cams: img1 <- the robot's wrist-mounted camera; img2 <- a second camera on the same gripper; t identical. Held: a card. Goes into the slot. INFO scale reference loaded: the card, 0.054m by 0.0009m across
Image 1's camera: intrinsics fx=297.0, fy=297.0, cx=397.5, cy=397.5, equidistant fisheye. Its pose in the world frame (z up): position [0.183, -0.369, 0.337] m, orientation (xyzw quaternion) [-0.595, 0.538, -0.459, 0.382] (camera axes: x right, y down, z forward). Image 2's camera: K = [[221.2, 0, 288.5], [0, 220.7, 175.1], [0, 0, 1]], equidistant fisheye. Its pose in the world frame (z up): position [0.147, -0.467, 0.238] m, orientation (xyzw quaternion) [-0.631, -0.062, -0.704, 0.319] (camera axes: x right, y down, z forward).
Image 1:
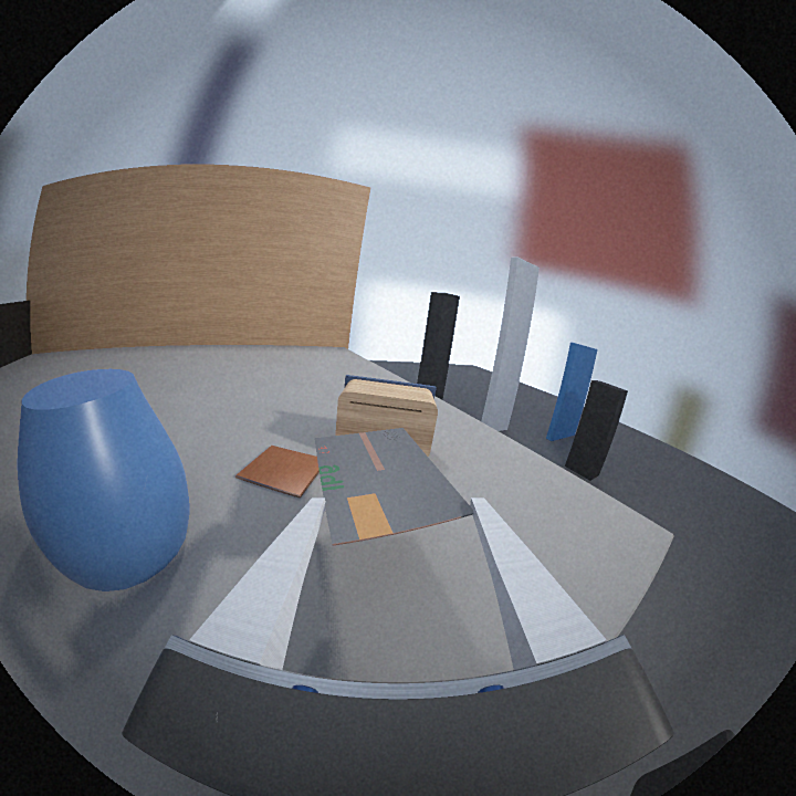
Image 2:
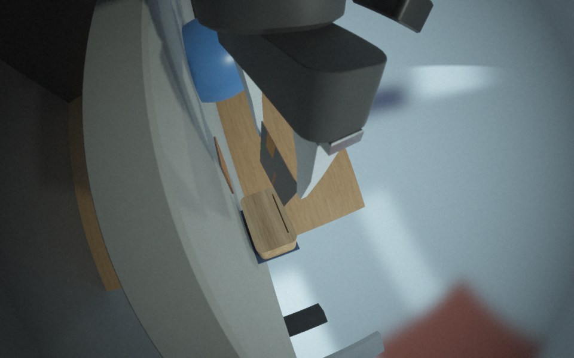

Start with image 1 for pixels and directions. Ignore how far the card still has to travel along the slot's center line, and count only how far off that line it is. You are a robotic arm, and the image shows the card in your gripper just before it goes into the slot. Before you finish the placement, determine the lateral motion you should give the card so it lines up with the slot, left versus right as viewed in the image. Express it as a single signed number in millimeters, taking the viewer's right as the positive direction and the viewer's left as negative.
+13 mm
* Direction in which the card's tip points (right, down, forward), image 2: [-0.13, 0.27, 0.95]
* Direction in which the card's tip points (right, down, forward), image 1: [-0.31, -0.29, 0.90]

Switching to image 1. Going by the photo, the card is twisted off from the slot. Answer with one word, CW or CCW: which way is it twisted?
CCW
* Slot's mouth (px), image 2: [279, 212]
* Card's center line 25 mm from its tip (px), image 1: [369, 452]
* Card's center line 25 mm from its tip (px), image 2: [273, 177]

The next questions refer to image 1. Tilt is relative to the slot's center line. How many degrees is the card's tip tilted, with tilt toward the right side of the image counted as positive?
-18°

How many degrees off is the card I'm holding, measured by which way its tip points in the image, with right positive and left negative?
-18°
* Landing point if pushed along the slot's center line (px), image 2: [274, 203]
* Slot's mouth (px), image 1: [385, 406]
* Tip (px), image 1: [359, 433]
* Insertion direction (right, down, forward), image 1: [0.00, -0.29, 0.96]
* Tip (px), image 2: [271, 183]

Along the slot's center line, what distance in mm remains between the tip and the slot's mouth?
Can't tell exactly at this size: probably 41 to 64 mm. A closer look would settle it.
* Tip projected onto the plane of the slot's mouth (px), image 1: [367, 406]
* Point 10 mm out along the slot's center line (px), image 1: [385, 411]
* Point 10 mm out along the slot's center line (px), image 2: [279, 209]

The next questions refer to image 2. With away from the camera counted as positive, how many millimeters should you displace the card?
-13 mm

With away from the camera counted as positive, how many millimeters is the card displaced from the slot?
13 mm
